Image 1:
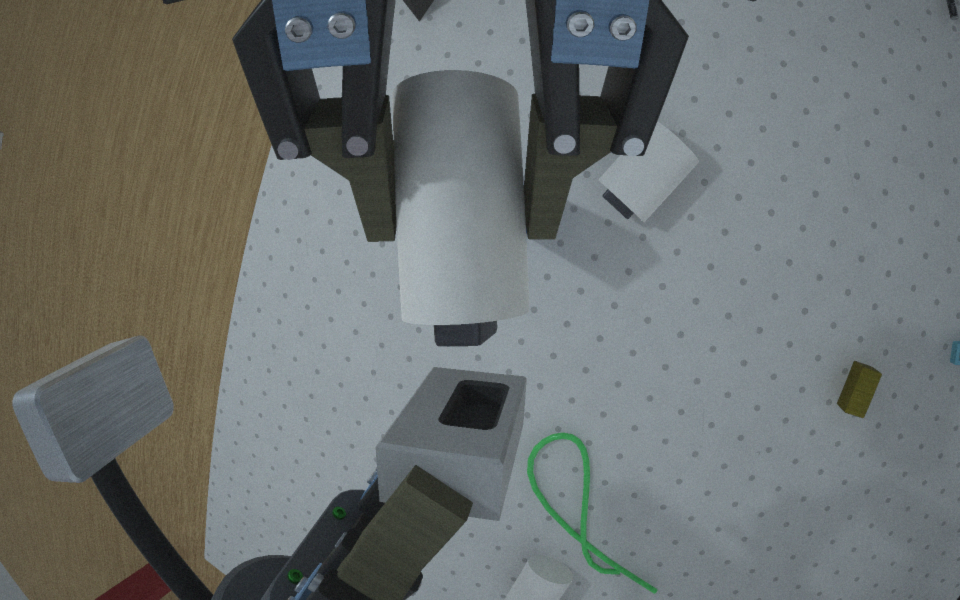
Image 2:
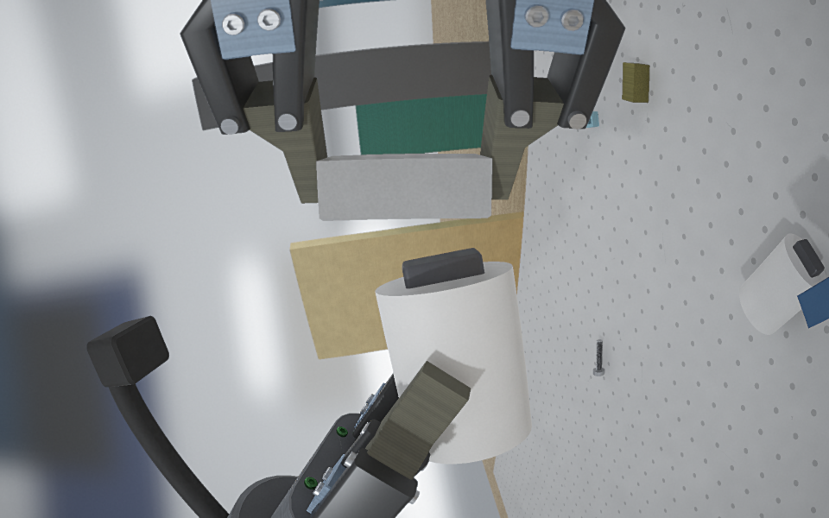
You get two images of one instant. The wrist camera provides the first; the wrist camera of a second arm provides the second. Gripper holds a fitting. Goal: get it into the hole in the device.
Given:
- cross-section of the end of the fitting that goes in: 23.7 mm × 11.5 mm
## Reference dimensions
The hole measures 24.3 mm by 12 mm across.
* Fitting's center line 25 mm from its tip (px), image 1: [463, 240]
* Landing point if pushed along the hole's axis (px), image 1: [467, 388]
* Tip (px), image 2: [440, 256]
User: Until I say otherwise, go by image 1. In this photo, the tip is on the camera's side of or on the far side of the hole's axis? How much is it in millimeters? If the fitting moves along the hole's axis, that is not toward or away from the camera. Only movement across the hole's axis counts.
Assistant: 8 mm to the far side
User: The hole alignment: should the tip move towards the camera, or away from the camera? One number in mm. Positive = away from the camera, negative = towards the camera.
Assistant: -8
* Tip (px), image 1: [468, 338]
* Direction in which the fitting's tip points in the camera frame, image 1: [0.05, 1.00, 0.08]
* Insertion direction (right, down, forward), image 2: [-0.01, -0.96, -0.28]
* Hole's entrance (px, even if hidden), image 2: [413, 208]
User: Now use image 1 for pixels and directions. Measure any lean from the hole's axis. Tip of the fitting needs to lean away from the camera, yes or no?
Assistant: Yes
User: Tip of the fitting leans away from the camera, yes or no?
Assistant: No
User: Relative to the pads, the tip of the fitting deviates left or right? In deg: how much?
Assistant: 2° right
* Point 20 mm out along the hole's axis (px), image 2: [414, 272]
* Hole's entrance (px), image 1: [476, 402]
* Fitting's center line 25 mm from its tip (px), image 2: [454, 334]
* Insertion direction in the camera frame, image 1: [-0.03, 0.96, 0.27]
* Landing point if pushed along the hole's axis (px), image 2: [440, 210]
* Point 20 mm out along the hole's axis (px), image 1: [478, 327]
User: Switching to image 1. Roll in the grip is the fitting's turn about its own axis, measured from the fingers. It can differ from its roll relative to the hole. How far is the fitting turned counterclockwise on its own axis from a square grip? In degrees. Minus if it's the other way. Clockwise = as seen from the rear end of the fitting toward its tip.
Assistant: -15
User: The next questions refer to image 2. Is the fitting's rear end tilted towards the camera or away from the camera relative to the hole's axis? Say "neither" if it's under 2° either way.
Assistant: Towards
